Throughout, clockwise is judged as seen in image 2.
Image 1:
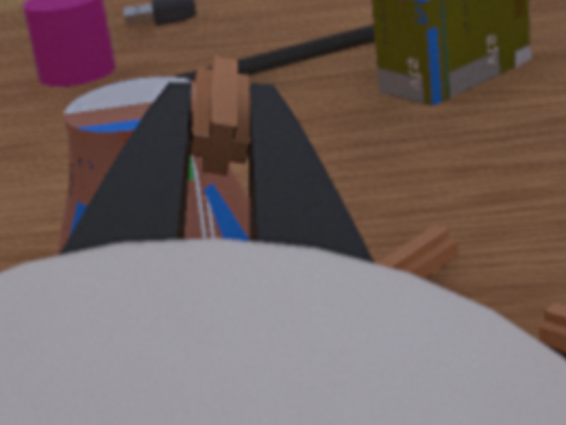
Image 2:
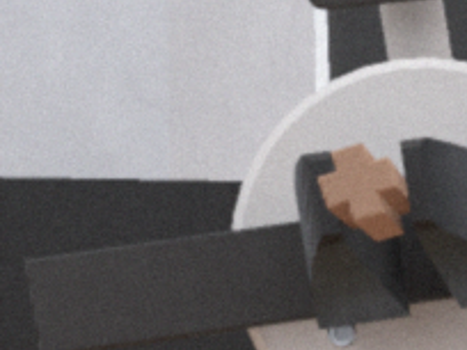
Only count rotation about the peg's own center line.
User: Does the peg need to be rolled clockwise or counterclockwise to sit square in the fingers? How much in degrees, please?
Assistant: Clockwise, 9°
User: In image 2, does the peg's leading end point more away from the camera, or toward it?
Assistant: Toward
